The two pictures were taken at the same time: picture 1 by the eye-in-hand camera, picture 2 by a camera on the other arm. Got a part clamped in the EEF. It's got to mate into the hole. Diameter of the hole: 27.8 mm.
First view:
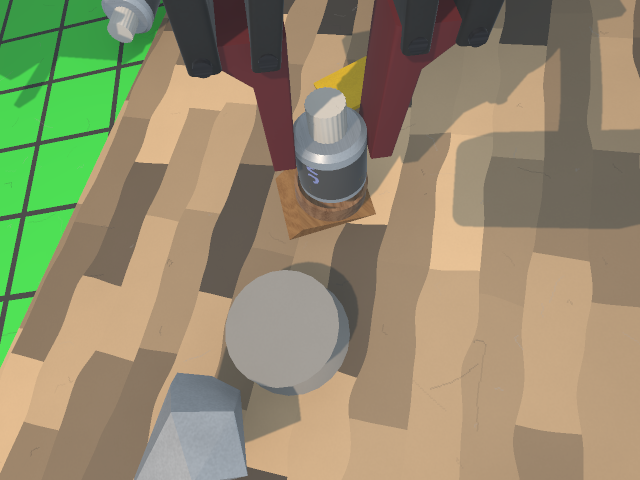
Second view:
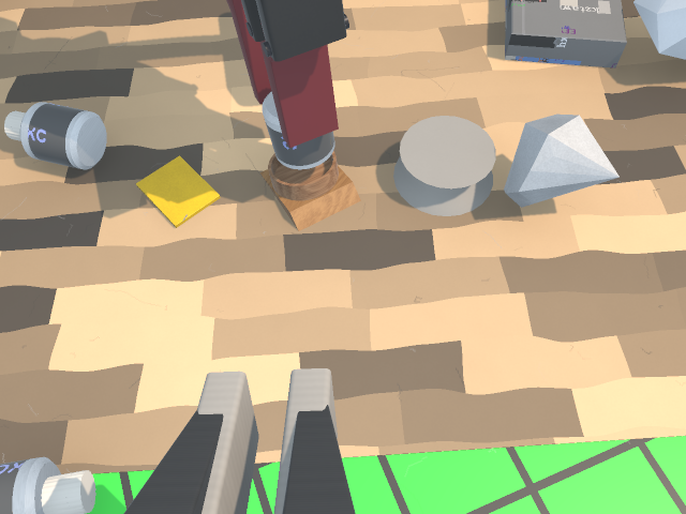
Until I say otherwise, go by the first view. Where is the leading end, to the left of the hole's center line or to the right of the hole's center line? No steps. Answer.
right
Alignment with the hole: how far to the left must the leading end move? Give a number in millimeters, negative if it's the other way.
+0.8
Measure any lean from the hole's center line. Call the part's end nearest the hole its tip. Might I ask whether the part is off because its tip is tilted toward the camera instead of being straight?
Yes
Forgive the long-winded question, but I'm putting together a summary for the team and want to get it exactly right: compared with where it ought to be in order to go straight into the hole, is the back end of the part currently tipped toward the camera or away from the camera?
Away
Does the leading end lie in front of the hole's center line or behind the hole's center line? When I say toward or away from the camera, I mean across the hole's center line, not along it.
in front
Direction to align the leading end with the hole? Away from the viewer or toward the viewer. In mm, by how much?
2.8 mm away
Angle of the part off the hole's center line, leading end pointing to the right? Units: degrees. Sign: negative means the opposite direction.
+5.8
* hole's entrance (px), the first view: [331, 178]
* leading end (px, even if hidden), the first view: [333, 177]
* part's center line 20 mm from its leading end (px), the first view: [329, 144]
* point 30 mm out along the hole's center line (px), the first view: [333, 131]
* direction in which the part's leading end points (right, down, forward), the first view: [0.09, 0.45, 0.89]
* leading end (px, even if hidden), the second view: [305, 150]
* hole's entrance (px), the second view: [301, 162]
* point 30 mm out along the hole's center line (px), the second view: [289, 105]
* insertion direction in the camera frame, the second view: [0.12, 0.65, 0.75]
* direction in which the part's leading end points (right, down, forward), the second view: [0.13, 0.56, 0.82]
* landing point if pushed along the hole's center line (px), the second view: [307, 159]
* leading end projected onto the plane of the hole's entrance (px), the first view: [332, 184]
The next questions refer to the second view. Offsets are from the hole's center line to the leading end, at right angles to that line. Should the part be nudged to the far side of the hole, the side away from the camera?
No
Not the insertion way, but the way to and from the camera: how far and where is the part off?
0.9 mm too far from the camera
